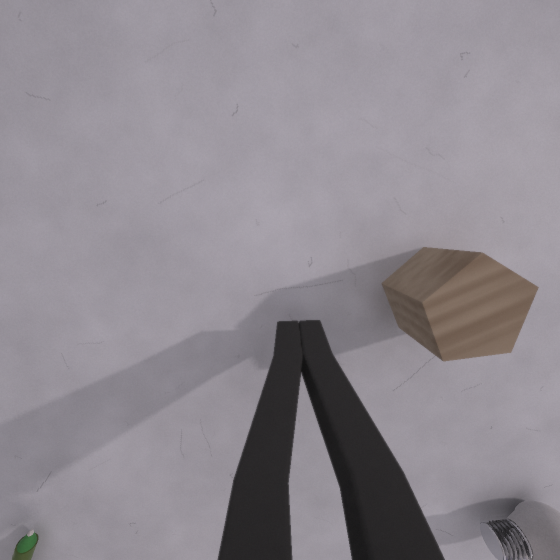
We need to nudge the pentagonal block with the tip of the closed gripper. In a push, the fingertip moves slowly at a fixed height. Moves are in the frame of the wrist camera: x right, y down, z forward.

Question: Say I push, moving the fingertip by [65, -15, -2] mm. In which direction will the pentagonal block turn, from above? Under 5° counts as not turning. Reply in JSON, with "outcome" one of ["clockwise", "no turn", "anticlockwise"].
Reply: {"outcome": "no turn"}
